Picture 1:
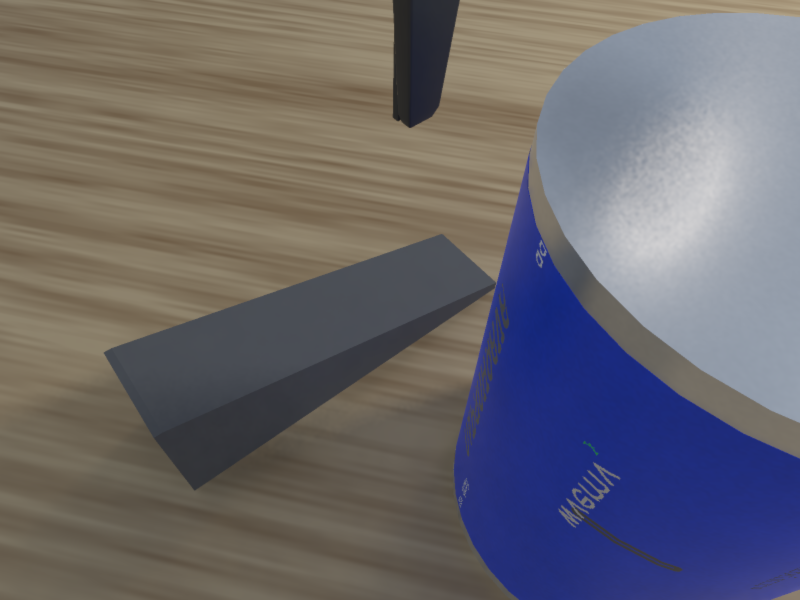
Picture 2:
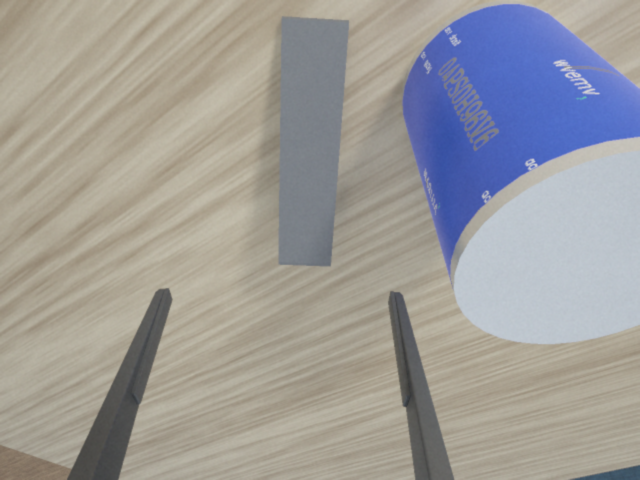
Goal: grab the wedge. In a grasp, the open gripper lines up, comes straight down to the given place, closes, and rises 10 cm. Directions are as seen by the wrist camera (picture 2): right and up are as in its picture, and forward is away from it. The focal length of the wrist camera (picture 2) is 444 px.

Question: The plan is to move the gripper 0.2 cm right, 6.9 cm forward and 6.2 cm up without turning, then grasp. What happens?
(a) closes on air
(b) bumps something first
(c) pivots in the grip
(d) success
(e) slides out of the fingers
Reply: d

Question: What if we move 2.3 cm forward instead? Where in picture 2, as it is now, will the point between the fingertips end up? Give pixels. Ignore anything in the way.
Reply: (286, 287)

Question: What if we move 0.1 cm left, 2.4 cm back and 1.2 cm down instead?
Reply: (270, 350)
